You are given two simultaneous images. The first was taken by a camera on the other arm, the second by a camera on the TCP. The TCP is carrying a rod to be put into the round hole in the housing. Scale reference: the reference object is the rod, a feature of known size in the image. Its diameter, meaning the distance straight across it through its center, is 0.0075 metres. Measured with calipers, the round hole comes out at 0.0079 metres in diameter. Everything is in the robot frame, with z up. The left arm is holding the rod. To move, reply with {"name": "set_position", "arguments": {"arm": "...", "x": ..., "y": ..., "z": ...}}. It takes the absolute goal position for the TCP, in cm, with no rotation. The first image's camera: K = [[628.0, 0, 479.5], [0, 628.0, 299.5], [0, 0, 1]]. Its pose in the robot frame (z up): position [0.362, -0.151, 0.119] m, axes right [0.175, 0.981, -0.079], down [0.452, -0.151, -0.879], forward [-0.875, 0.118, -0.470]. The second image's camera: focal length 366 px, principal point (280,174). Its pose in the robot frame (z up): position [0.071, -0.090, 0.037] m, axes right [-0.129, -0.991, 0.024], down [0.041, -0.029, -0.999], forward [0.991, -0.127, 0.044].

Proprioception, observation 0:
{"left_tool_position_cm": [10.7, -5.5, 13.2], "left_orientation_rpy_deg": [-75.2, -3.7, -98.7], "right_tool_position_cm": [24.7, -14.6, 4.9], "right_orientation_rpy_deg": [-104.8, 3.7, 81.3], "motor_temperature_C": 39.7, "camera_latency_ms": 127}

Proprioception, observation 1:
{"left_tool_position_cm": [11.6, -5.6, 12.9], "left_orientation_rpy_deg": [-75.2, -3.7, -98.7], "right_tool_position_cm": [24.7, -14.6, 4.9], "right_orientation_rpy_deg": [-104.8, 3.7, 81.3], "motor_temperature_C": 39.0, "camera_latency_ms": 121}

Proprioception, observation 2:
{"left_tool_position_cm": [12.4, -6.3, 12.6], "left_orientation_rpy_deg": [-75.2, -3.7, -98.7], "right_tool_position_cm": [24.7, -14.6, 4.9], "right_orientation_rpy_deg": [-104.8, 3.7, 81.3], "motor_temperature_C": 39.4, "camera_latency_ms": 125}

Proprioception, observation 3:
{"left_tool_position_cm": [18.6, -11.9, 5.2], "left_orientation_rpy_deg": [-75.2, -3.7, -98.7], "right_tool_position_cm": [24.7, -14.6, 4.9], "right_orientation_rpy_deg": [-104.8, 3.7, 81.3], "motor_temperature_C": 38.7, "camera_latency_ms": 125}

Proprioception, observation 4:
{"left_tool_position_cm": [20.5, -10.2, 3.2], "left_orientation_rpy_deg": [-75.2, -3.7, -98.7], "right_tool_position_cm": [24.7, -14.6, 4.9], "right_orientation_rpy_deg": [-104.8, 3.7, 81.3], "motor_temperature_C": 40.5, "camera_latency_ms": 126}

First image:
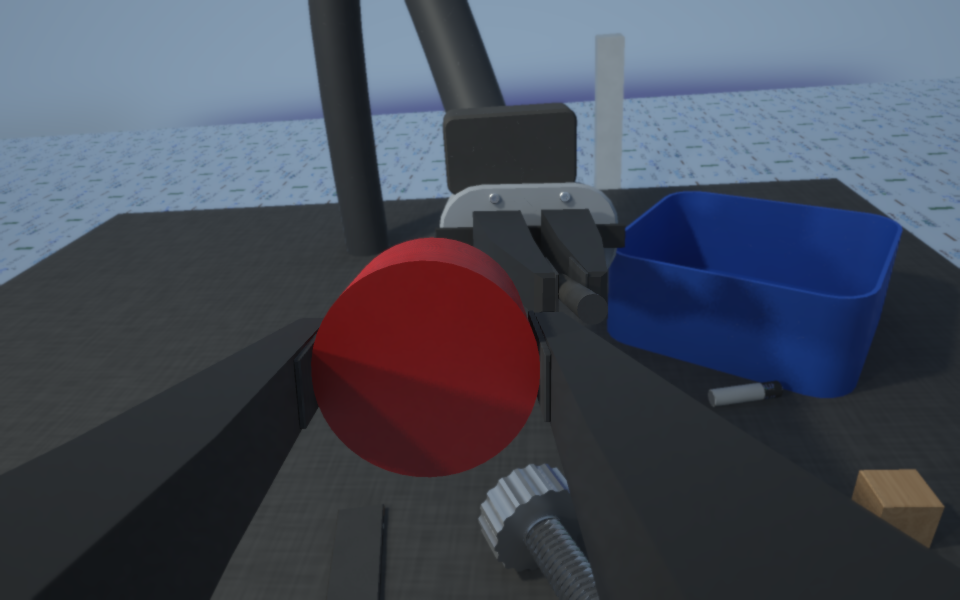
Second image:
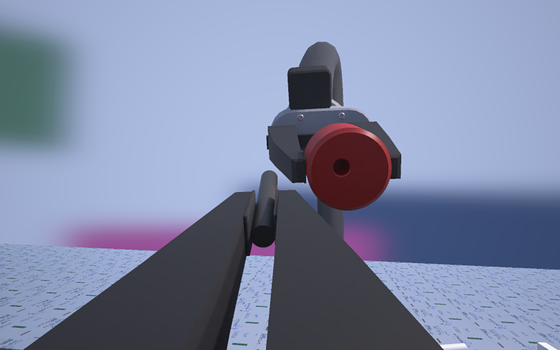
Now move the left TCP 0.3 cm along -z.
{"name": "set_position", "arguments": {"arm": "left", "x": 20.5, "y": -10.2, "z": 2.9}}
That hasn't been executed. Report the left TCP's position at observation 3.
[18.6, -11.9, 5.2]
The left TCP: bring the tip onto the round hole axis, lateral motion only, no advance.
{"name": "set_position", "arguments": {"arm": "left", "x": 20.0, "y": -13.5, "z": 3.6}}
